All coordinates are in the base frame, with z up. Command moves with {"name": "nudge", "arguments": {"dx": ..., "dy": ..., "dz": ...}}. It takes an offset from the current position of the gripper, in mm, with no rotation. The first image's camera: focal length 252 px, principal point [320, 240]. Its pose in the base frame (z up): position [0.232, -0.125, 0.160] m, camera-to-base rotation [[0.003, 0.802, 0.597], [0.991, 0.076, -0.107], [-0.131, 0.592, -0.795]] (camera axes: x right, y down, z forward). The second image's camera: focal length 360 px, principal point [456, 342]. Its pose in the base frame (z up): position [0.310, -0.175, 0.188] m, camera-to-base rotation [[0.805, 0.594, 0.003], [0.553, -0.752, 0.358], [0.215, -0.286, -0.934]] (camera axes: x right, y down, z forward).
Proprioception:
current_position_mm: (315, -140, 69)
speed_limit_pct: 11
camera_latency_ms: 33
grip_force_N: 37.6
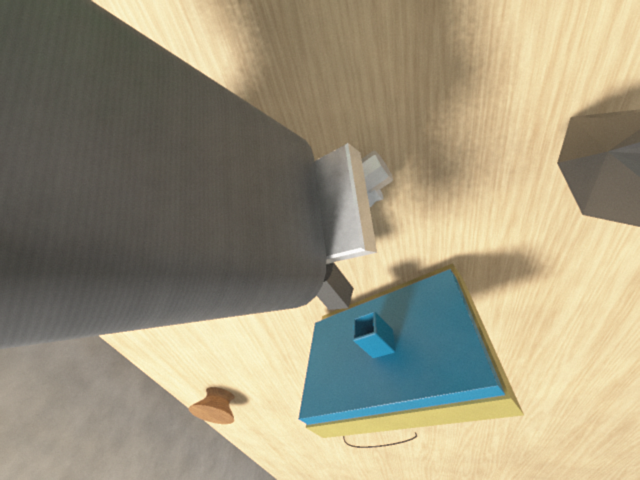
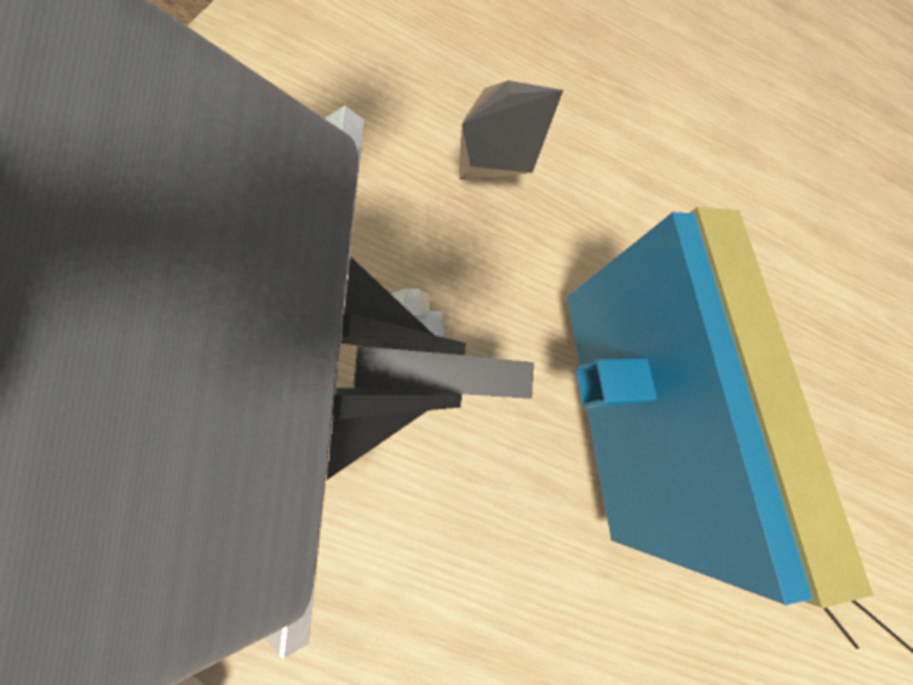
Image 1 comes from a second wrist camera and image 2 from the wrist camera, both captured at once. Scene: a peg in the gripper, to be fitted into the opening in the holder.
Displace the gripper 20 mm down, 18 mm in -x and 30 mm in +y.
{"name": "nudge", "arguments": {"dx": -18, "dy": 30, "dz": -20}}
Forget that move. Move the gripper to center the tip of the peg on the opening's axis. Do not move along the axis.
{"name": "nudge", "arguments": {"dx": 2, "dy": -2, "dz": 0}}
